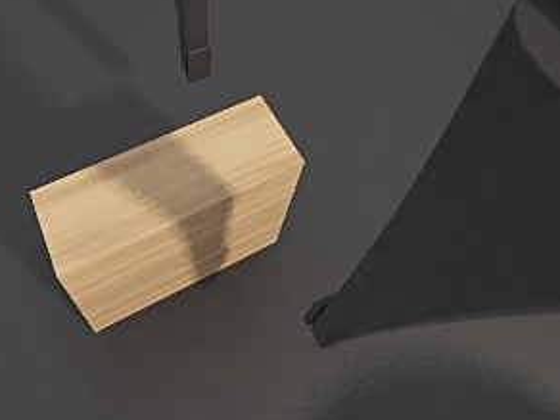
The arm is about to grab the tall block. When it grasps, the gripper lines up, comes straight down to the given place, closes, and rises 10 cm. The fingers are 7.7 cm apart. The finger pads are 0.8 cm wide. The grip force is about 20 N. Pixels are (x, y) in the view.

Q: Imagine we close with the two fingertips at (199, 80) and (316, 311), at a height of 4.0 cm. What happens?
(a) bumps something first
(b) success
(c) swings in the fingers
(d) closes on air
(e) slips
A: b
